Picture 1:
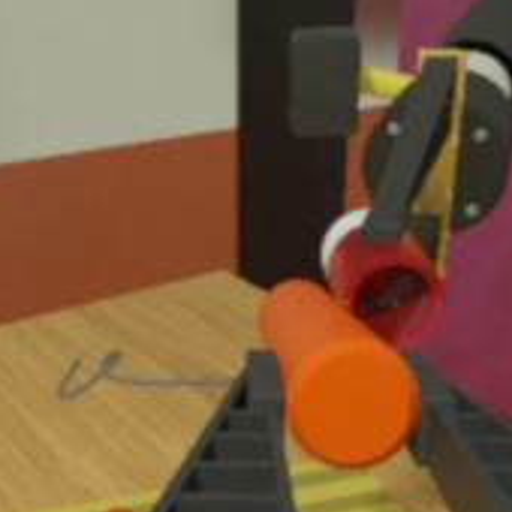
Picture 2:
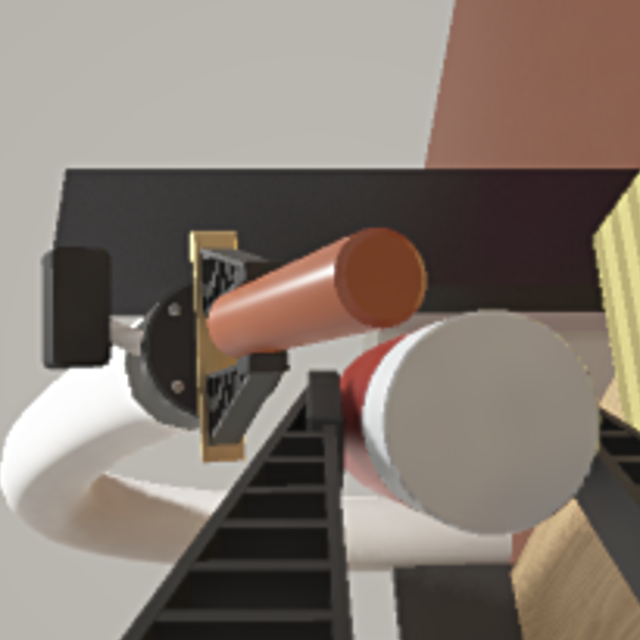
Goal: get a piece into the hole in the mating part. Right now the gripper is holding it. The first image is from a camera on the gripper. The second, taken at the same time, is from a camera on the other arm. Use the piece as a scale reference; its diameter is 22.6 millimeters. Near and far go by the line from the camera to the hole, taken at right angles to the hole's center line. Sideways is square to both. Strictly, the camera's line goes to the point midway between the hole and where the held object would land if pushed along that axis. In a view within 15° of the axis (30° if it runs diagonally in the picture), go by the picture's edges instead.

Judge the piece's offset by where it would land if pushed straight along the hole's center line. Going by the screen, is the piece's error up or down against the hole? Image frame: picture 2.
The error is up on the screen.
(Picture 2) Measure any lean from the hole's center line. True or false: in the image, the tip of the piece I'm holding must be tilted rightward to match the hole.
False
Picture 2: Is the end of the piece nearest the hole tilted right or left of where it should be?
right
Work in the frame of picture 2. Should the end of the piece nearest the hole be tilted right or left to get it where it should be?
left
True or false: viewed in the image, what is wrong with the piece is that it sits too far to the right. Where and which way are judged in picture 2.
False
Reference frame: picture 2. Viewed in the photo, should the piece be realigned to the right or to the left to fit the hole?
Right
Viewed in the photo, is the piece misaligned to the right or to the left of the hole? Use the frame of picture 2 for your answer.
Left
